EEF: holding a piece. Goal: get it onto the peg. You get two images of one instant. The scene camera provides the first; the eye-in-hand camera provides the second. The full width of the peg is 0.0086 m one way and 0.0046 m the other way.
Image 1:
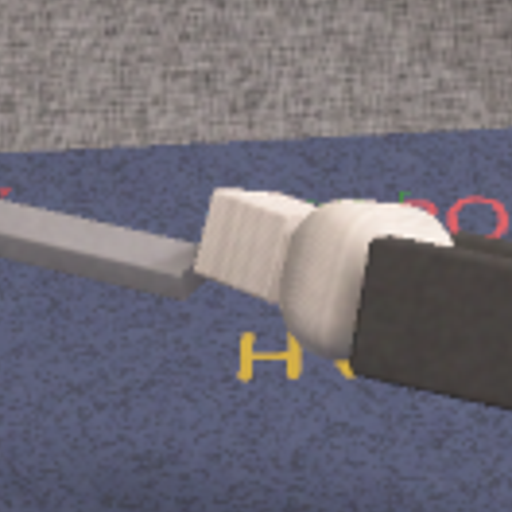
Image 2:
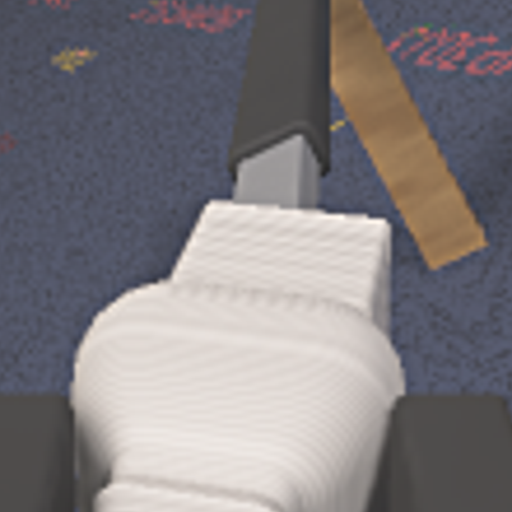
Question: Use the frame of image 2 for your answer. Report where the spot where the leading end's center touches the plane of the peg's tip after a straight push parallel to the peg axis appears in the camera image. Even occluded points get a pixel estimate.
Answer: x=298, y=253
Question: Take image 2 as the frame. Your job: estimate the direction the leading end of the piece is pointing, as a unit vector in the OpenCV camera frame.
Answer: [0.23, -0.28, 0.93]
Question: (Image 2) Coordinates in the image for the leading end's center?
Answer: x=297, y=271
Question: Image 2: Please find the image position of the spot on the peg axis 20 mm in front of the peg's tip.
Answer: x=252, y=445
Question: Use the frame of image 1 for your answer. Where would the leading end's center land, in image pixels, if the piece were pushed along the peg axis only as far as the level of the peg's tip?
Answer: x=215, y=227
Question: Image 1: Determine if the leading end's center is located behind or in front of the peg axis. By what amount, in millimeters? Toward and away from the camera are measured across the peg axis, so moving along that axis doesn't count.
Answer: 2.3 mm behind
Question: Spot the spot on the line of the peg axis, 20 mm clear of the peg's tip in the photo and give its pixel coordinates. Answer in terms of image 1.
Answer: x=321, y=303
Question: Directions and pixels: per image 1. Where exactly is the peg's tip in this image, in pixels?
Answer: x=197, y=274
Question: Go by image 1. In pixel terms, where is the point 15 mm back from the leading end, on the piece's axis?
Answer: x=319, y=263
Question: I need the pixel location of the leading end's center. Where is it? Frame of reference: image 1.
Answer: x=237, y=232
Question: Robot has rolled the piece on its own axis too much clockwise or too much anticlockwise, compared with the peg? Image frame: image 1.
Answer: clockwise
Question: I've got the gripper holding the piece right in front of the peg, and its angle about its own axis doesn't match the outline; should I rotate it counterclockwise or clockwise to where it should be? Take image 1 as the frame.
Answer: Rotate it 28° counterclockwise.
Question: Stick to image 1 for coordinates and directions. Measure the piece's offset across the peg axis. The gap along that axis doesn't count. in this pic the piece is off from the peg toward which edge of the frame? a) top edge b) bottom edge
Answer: a
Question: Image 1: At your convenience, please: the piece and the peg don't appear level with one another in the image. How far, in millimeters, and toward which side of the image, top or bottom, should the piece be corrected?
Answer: Toward the bottom, 7.0 mm
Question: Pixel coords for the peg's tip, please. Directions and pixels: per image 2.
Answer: x=264, y=319
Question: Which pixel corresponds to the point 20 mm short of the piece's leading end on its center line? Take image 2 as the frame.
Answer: x=248, y=412
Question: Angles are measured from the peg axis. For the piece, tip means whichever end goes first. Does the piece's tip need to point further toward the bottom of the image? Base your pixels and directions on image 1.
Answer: Yes
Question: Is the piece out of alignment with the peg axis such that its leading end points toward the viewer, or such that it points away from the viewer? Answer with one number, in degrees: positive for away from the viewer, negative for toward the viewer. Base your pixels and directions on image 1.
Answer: 8
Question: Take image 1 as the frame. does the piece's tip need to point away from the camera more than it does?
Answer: no
